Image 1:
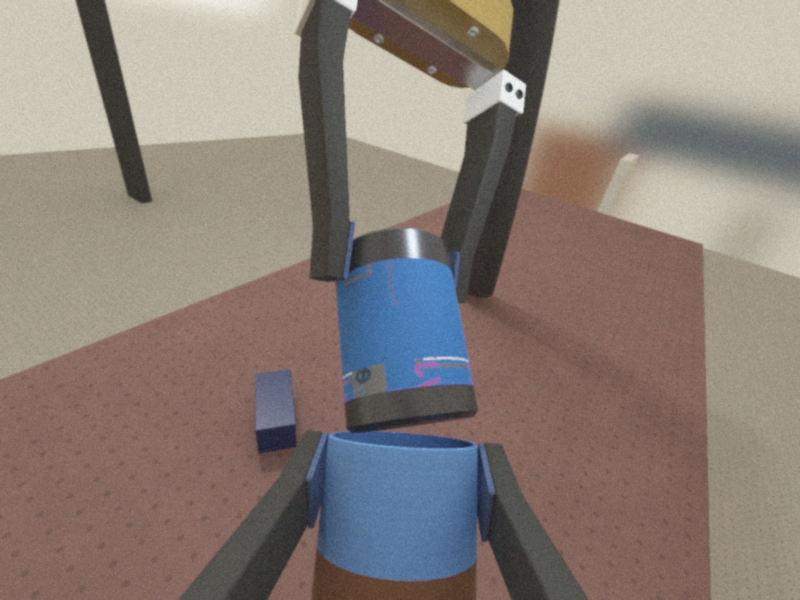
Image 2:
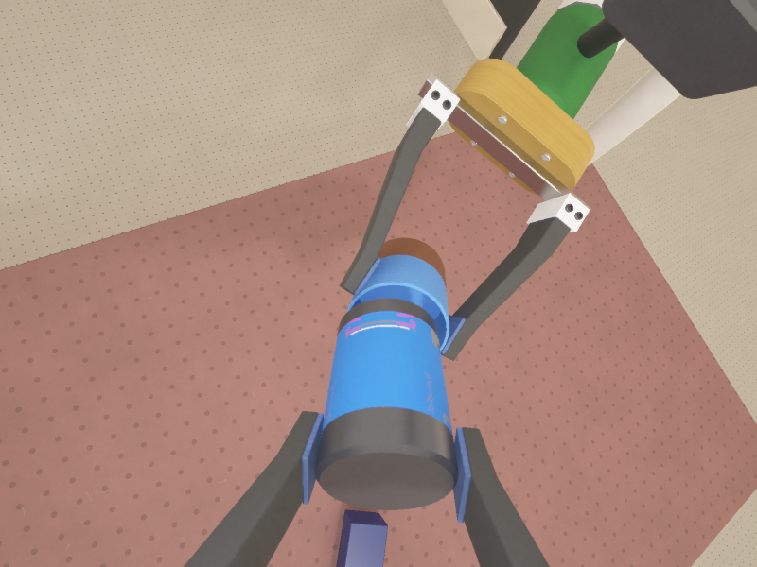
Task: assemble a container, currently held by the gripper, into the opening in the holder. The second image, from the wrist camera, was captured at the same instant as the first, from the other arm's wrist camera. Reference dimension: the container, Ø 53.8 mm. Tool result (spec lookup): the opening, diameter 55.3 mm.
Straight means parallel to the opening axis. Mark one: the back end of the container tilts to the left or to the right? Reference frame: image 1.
left
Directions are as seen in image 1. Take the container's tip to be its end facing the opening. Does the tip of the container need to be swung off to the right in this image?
No.
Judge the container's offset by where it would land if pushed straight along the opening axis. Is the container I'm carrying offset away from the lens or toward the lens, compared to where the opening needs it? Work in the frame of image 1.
It's offset away from the lens.
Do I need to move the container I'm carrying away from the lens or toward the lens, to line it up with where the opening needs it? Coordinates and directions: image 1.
I need to move it toward the lens.
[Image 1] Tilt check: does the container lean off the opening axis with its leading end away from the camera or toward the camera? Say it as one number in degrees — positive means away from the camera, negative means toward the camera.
-4.7
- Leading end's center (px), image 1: (413, 425)
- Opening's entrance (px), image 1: (402, 438)
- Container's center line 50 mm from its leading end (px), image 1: (397, 309)
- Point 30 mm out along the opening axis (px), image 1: (407, 362)
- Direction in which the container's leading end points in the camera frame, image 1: [0.13, 0.93, -0.34]
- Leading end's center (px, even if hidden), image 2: (387, 332)
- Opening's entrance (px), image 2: (396, 328)
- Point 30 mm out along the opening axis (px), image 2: (390, 364)
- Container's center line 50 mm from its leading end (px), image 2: (386, 416)
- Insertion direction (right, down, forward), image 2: [0.13, -0.47, 0.87]
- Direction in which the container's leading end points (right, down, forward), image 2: [0.02, -0.62, 0.78]
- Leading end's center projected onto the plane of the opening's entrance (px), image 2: (388, 327)
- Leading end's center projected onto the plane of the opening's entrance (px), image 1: (412, 438)
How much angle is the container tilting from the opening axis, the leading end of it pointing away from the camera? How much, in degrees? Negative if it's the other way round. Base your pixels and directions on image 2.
-9.5
